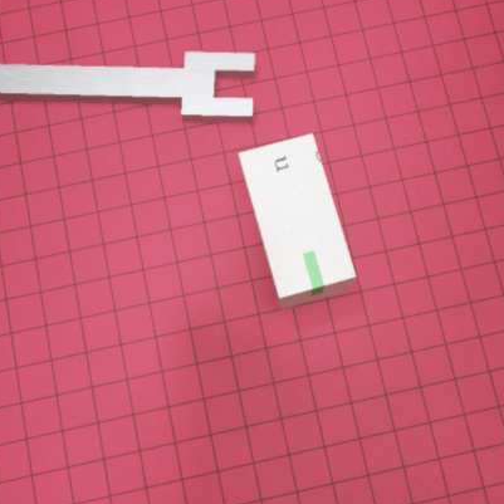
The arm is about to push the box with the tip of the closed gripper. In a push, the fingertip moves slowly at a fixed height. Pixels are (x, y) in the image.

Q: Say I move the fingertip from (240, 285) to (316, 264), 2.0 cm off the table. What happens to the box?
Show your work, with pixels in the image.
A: In the image, it goes mostly right.
The center of mass is at (296, 225).
The push's line passes below the center of mass.
Pushing right, below the center of mass, turns it counterclockwise.
Answer: It slides, and turns counterclockwise by about 35° (seen from above).
